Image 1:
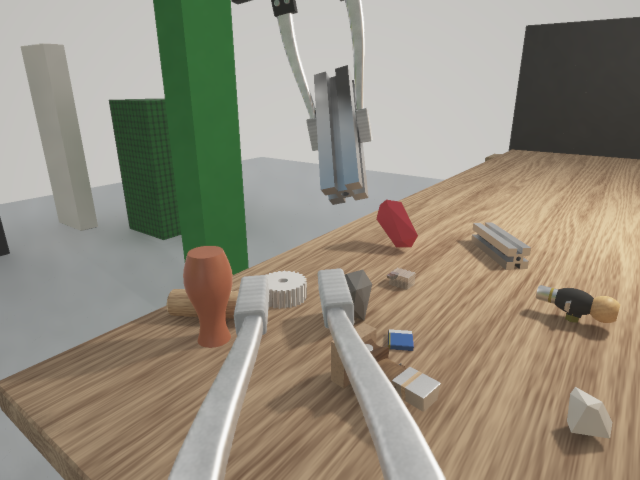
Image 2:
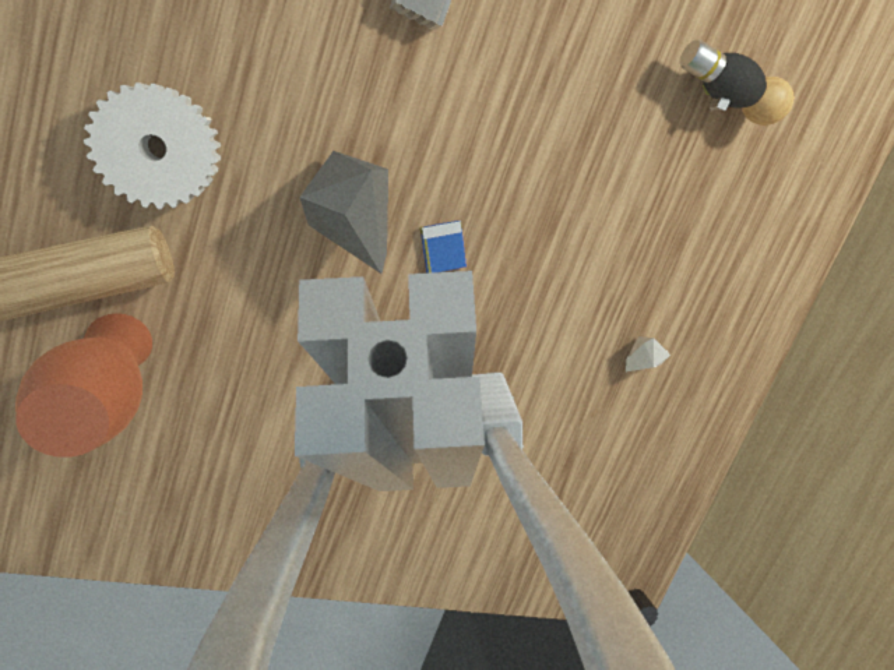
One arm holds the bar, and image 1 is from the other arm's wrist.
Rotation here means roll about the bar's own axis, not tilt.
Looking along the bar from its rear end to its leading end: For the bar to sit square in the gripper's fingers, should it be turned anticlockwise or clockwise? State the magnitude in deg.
Anticlockwise, 2 degrees
